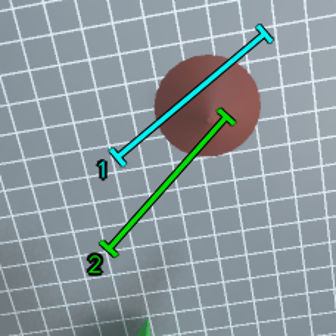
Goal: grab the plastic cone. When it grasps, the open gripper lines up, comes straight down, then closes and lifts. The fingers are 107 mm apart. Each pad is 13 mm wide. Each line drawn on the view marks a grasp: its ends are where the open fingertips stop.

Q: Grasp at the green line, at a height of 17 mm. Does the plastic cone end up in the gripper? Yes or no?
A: No
